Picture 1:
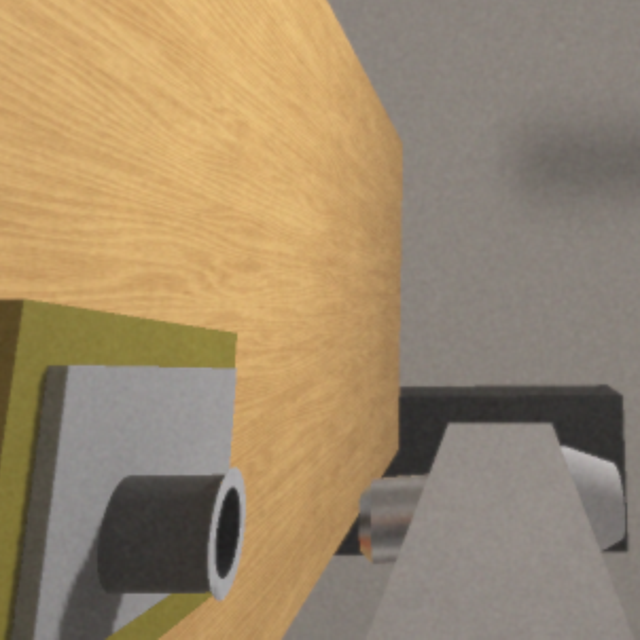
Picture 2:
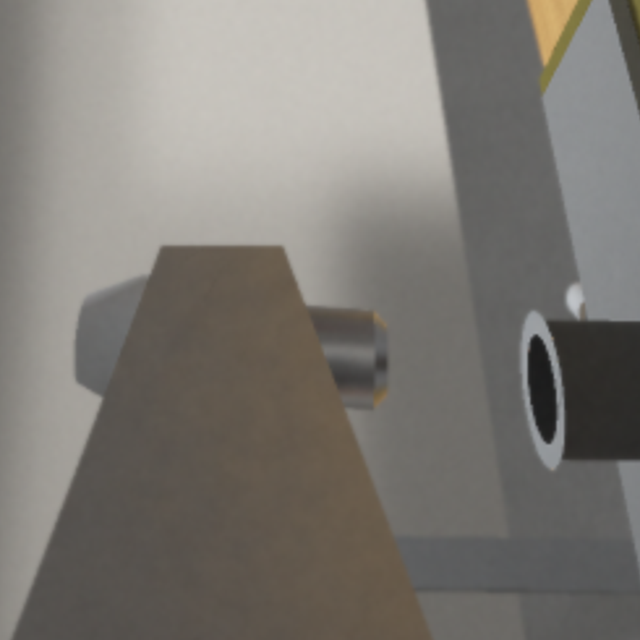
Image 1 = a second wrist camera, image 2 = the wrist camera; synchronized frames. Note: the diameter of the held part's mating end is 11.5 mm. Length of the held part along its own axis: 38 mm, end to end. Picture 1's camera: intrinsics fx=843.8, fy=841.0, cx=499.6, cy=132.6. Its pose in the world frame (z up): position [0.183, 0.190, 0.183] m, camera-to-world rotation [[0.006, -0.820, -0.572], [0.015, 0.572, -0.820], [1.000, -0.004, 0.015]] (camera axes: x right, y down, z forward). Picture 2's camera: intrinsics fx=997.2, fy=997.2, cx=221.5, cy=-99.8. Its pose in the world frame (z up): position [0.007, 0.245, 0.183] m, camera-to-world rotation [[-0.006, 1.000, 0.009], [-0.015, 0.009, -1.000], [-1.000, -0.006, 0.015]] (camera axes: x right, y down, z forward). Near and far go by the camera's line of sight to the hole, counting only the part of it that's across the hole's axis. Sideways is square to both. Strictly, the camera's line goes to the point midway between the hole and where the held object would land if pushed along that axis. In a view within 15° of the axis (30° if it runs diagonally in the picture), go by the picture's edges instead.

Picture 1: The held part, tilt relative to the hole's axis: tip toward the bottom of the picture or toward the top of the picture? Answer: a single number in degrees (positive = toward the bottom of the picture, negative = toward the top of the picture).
3.8
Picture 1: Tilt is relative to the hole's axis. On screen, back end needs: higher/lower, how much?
Lower, 3.8°
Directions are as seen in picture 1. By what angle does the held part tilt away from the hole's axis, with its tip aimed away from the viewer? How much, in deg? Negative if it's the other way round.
-3.6
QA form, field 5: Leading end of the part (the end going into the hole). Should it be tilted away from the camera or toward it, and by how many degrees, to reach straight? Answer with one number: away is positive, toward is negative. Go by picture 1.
3.6°
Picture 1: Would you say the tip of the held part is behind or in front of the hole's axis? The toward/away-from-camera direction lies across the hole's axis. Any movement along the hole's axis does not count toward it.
behind
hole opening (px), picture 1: (228, 532)
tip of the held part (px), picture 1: (361, 521)
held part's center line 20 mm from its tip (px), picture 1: (497, 510)
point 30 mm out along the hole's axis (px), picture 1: (438, 529)
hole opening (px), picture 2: (541, 387)
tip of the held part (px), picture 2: (386, 360)
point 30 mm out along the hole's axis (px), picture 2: (294, 384)
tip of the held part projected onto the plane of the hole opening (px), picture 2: (535, 362)
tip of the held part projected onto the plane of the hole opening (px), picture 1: (234, 523)
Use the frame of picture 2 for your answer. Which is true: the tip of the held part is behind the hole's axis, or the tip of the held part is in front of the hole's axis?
behind
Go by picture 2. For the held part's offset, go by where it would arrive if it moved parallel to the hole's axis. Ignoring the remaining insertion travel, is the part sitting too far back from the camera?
Yes.
